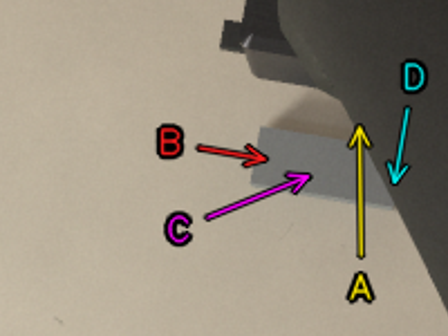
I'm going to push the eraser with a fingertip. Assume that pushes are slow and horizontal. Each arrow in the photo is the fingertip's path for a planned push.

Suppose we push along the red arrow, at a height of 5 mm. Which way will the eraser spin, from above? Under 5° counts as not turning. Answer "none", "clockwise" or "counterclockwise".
none
